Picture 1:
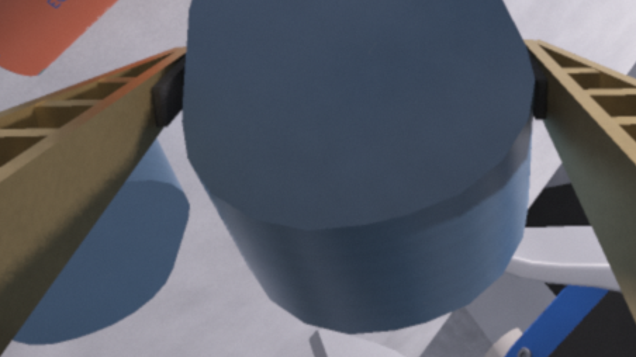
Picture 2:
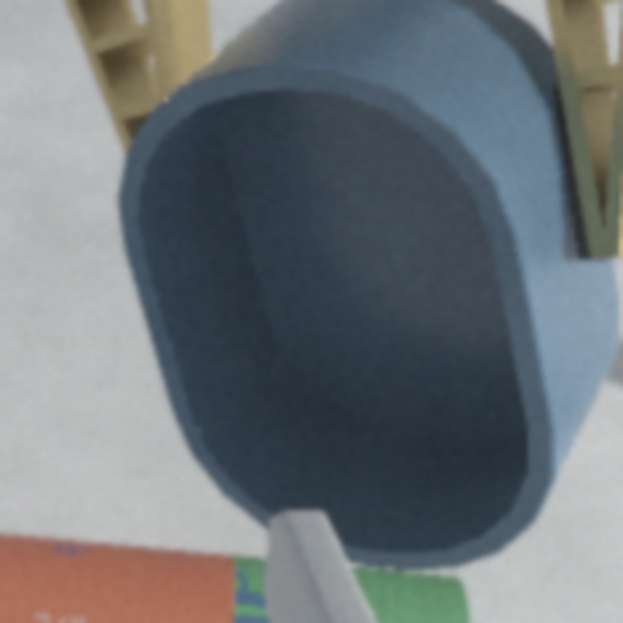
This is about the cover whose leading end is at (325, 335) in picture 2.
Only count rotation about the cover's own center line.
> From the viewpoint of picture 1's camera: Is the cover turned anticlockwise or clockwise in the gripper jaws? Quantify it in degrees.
11° anticlockwise

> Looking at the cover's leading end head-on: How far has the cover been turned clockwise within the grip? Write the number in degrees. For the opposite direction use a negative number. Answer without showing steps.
+11

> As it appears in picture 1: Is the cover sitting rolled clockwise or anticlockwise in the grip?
Anticlockwise

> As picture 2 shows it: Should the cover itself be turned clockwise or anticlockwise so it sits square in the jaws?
Anticlockwise
